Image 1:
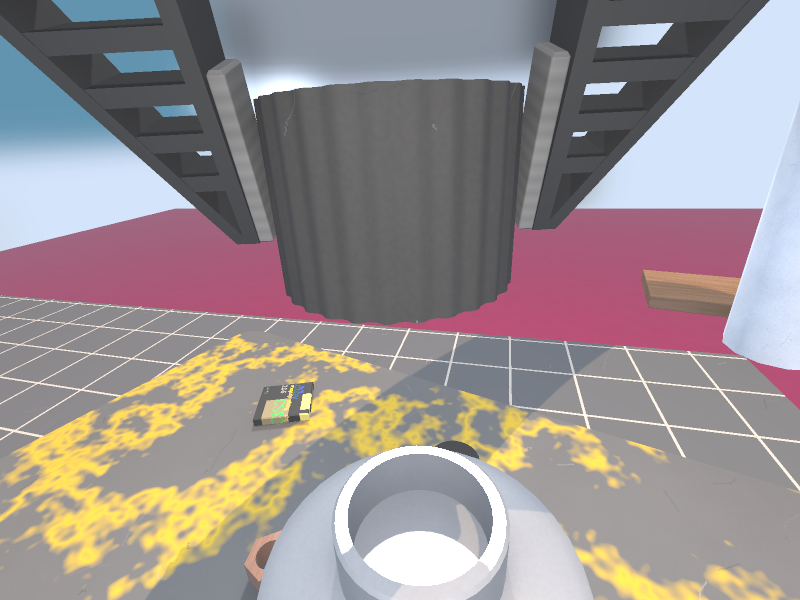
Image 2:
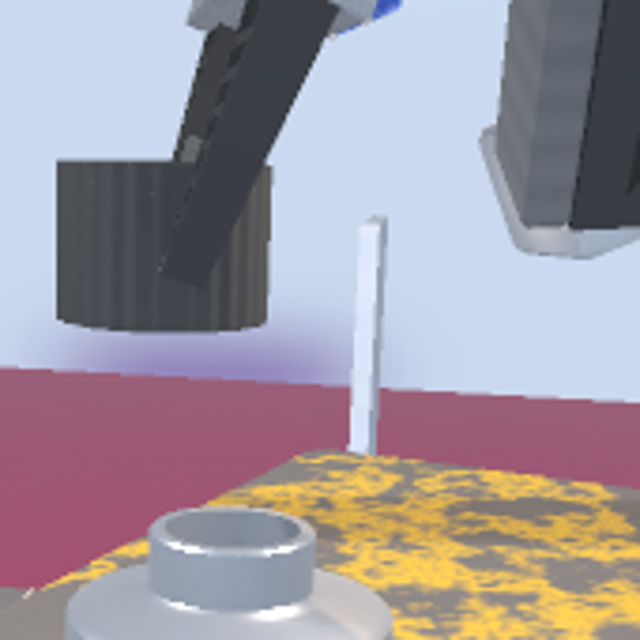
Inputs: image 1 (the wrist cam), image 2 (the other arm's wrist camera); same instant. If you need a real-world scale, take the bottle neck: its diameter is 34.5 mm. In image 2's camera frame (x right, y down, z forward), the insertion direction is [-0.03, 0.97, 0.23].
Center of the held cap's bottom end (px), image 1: [397, 274]
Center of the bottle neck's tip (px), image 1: [419, 508]
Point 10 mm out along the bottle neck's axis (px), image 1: [418, 470]
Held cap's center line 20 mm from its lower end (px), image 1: [392, 163]
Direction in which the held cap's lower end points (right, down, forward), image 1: [0.05, 0.92, 0.39]
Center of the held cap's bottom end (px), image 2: [162, 318]
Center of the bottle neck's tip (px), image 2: [232, 527]
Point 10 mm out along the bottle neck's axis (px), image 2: [233, 480]
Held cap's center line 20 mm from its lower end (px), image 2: [164, 215]
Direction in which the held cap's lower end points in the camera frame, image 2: [-0.03, 0.97, 0.23]
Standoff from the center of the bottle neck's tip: 43.4 mm
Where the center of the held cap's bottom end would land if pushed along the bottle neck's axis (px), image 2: [159, 530]
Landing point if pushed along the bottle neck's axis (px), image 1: [405, 450]
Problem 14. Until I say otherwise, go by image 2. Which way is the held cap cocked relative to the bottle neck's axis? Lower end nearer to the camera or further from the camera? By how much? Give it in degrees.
0.0°
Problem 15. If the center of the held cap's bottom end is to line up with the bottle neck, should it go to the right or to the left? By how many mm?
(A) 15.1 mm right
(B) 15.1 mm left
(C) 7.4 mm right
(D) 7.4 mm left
A
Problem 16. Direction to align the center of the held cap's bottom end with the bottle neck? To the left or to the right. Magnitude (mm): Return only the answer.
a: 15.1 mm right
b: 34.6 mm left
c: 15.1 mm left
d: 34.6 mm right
a
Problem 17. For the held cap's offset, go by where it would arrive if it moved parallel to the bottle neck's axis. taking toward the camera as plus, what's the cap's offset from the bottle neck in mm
+3.5 mm
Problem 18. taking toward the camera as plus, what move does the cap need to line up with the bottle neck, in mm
-3.5 mm
